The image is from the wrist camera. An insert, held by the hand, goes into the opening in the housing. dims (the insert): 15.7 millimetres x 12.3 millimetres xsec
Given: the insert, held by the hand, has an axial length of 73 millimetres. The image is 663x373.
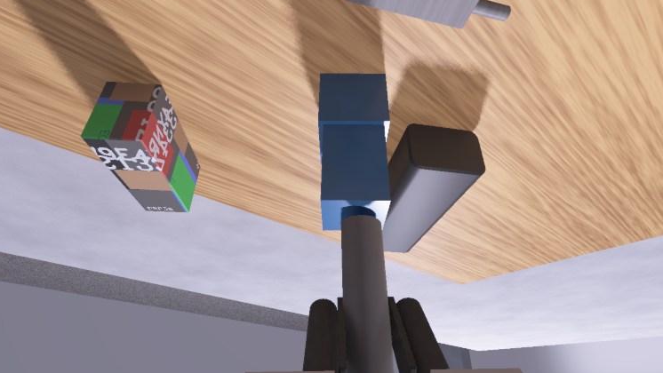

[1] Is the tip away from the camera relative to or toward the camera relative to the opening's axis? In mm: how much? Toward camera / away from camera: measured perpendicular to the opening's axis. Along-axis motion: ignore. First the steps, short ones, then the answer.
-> Tip at (359, 224), opening at (353, 216)
Gap along the axis ≈ 6.4 mm
Pushed straight in, it lands at (359, 209)
Its miss has a component of 7.3 px toward the camera
Scale that way ≈ 1.24 px/mm
Offset = 7.3 / 1.24 = 5.9 mm
=> Toward, 5.9 mm
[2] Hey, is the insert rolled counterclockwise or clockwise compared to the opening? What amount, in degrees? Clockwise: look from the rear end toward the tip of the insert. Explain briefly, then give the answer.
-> Across its tip, its midline runs from (344, 228) to (375, 220)
Matched to the opening, that would run from (343, 224) to (376, 224)
So it's rolled about 29° counterclockwise
=> Counterclockwise, 29 degrees
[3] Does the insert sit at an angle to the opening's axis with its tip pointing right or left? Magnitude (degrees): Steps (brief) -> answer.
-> Tip at (359, 224)
30 mm back along its center line: (364, 307)
If it were straight, that would be at (362, 307)
The difference has a component of 2.0 px right
At about 3.1 px/mm, that's 2.0 / 3.1 = 0.6 mm
Its rear end leans asin(0.6 / 30) = 1° that way, so its tip points left
=> Left, 1 degree
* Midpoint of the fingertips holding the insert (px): (365, 310)
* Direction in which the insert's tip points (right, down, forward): [-0.01, -0.87, 0.49]
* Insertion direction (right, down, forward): [0.01, -0.88, 0.48]
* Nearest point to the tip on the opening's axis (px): (354, 231)
